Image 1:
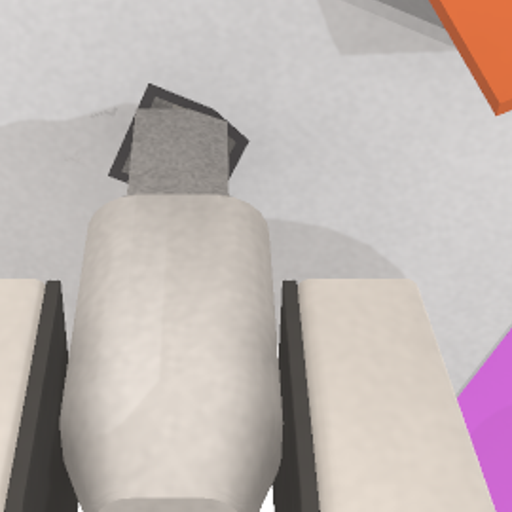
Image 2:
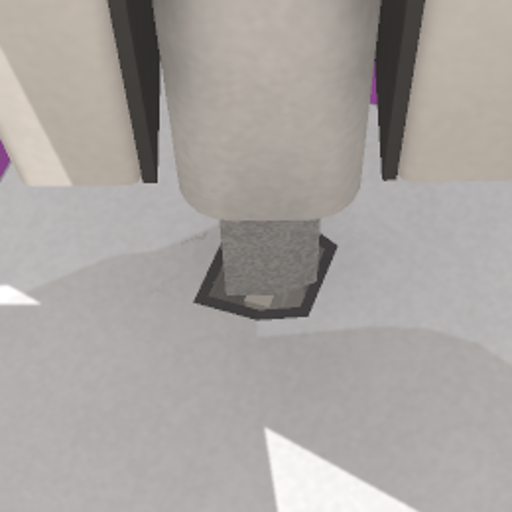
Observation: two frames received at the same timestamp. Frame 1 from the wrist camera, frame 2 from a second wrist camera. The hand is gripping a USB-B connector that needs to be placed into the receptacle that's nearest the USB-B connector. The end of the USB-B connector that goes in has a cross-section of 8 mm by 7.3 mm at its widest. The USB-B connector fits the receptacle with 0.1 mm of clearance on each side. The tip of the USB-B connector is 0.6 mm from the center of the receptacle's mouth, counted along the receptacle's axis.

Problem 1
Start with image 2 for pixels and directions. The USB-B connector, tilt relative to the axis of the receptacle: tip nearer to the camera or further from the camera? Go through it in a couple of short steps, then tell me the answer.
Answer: If it were straight, the USB-B connector would be seen about 35° from end-on
It's seen about 33° from end-on
Its back end leans 35 - 33 = 2° nearer to the camera, so its tip points further from the camera
Answer: further
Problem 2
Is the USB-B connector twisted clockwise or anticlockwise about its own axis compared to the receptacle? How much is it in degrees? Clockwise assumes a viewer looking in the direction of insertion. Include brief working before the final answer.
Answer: Across its tip, its midline runs from [226, 254] to [315, 253]
Matched to the receptacle, that would run from [229, 240] to [313, 267]
So it's rolled about 22° anticlockwise
Answer: anticlockwise, 22°
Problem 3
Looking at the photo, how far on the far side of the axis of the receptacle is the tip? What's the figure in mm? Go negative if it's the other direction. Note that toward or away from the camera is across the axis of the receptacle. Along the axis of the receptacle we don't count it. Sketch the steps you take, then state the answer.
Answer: Image 2: tip at [271, 253], receptacle at [269, 266]
Image 1: tip at [182, 147], receptacle at [180, 151]
Let g be the gap along the axis, d the offset away from image 2's camera, and s the offset to the right in image 2
s ≈ 0.3 mm
In image 2 it looks 1.0 mm out along the axis: 0.57 g + 0.82 d = 1.0
In image 1 it looks -0.3 mm out along the axis: 0.58 g - 0.76 d - 0.28 s = -0.3
Solving: g = 0.6 mm, d = 0.8 mm
Answer: 0.8
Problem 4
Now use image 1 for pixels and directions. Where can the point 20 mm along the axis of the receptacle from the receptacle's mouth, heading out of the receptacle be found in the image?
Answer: [141, 322]
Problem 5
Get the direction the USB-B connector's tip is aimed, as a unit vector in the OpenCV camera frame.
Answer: [0.00, -0.53, 0.85]
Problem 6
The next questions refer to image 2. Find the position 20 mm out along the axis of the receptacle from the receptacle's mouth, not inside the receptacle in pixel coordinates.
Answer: [233, 92]
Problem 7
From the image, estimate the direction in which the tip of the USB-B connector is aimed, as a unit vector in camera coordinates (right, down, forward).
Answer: [-0.01, 0.36, 0.93]
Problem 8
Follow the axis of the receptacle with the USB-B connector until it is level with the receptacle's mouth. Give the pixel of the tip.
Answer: [272, 258]
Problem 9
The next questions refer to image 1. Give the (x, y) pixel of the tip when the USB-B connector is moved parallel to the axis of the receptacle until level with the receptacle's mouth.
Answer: [183, 143]
